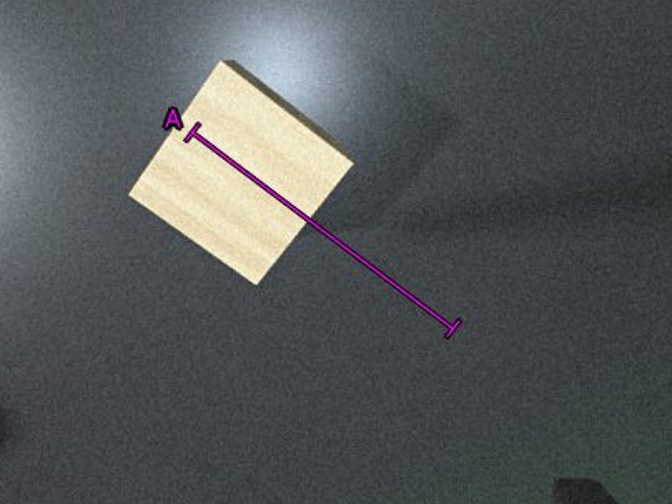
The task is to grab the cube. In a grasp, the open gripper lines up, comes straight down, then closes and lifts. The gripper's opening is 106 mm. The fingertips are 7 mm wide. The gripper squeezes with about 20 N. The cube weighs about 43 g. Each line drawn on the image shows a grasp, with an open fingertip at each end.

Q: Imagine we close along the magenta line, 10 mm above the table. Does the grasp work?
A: No
